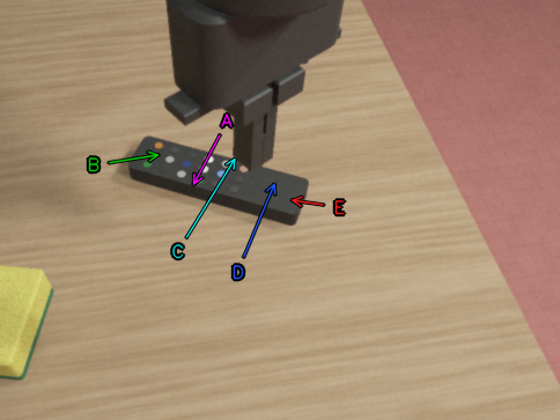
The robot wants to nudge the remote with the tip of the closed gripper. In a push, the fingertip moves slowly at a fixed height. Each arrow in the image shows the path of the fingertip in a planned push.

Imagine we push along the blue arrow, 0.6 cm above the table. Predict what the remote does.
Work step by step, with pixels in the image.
The push goes from [243, 257] to [274, 184].
In the image, it goes mostly up.
The center of mass is at [217, 179].
The push's line passes right of the center of mass.
Pushing up, right of the center of mass, turns it counterclockwise.
Answer: It slides, and turns counterclockwise by about 25° (seen from above).
